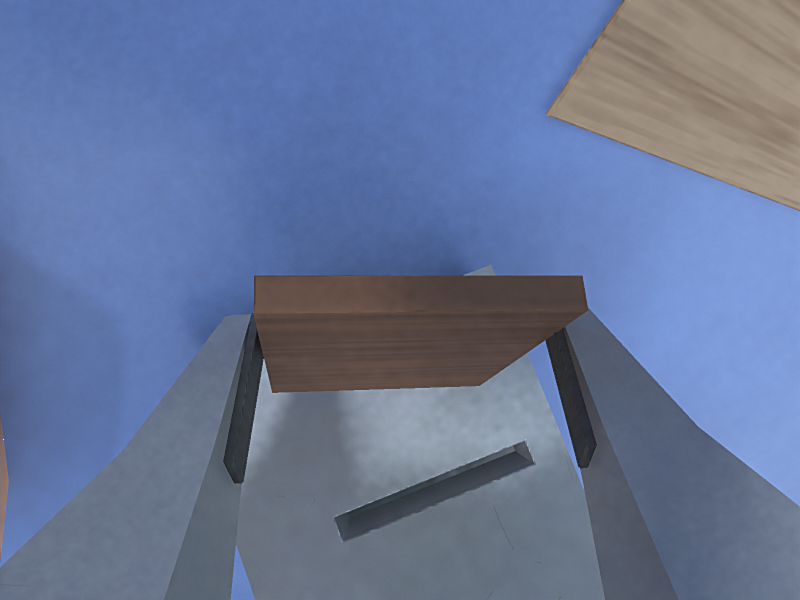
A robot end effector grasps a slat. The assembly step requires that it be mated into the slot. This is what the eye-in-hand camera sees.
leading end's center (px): (378, 377)
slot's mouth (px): (434, 490)
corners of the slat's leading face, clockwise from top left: (272, 368), (476, 363), (479, 386), (272, 393)
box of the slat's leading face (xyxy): [272, 363, 479, 393]
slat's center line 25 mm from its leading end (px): (396, 346)
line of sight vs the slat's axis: 14°
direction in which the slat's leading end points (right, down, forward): [-0.16, 0.33, 0.93]
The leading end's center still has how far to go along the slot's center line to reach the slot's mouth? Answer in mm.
Hard to tell from nearly end-on: about 0 to 6 mm. A look from the side would help.
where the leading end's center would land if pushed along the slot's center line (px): (378, 377)
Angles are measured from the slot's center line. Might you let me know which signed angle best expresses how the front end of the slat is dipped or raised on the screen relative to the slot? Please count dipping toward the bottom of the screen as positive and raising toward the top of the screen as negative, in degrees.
+13°
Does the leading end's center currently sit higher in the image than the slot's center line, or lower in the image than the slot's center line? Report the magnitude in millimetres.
24 mm higher
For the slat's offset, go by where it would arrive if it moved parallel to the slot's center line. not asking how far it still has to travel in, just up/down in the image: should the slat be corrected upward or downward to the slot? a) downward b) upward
a
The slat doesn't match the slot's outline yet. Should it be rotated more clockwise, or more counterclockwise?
It should be rotated more counterclockwise.
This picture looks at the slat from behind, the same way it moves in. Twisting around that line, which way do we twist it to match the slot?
Counterclockwise.
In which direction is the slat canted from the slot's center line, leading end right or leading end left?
left
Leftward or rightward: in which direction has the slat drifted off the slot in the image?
Leftward
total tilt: 16°
